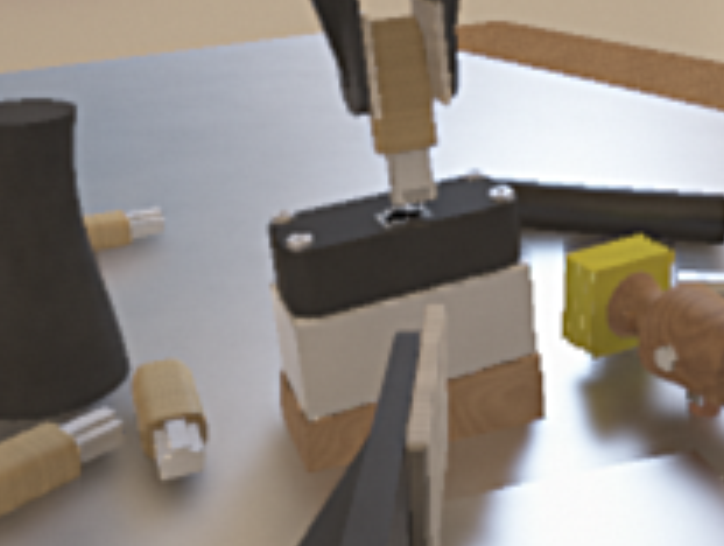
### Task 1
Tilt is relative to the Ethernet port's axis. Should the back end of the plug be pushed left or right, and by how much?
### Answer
Right, 2.1°
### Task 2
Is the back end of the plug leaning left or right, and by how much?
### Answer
Left, 2.1°
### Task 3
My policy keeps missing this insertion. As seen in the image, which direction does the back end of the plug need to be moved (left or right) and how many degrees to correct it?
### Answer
Right, 2.1 degrees
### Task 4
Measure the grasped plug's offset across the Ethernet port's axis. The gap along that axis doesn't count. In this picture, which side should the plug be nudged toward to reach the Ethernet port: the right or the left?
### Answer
It should be nudged toward the left.
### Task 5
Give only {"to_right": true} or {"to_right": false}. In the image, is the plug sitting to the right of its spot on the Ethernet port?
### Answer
{"to_right": true}
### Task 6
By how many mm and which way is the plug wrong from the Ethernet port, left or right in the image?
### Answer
3 mm right
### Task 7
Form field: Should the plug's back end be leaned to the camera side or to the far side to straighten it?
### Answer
The back end should be leaned 13.7° to the camera side.
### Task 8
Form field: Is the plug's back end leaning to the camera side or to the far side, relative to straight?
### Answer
The back end leans 13.7° to the far side.
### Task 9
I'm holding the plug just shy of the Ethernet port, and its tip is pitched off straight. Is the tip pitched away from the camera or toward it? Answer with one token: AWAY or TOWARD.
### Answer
TOWARD
